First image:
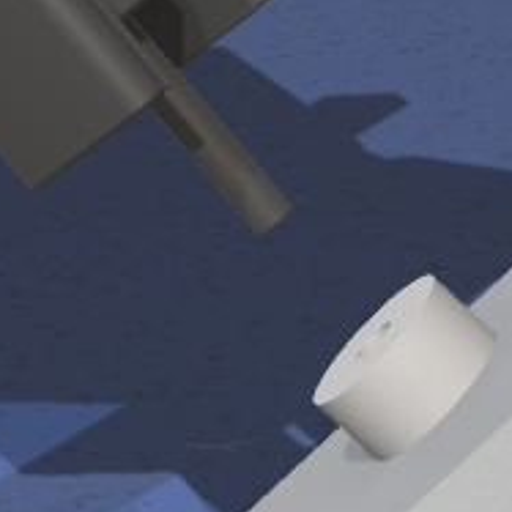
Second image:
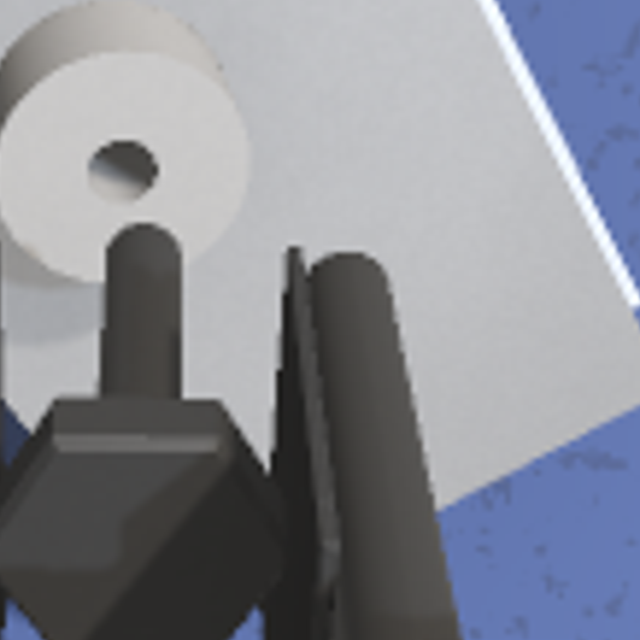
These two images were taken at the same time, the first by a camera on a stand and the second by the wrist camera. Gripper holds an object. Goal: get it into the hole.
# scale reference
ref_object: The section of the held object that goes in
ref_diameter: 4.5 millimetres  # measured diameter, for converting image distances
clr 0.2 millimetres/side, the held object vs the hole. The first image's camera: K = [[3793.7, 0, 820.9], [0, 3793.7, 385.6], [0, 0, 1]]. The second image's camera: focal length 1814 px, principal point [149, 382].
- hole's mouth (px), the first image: [373, 339]
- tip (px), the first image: [275, 221]
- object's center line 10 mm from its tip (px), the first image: [209, 143]
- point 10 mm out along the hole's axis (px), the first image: [300, 273]
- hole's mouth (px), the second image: [122, 172]
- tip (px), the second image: [143, 256]
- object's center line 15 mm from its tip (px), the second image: [140, 395]
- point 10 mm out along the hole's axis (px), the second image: [142, 245]
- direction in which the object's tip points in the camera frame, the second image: [0.01, -0.54, 0.84]
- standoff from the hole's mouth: 15.7 mm
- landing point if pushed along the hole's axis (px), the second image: [112, 138]
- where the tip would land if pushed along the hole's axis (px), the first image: [390, 326]
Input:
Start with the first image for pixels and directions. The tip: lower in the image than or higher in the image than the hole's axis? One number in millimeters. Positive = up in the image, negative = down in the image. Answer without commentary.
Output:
+2.1
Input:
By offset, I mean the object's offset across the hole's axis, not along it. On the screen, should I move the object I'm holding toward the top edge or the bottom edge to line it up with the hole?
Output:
bottom
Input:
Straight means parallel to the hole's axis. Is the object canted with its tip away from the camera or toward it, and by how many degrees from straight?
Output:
Tip toward the camera, 4.3°
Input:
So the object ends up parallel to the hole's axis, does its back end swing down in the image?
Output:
yes
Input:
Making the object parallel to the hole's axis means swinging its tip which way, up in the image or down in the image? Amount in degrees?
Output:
7.2° up
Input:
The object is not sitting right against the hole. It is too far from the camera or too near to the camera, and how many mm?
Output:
Too near to the camera, by 1.5 mm.
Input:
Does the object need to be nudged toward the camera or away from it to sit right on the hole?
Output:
Away from it
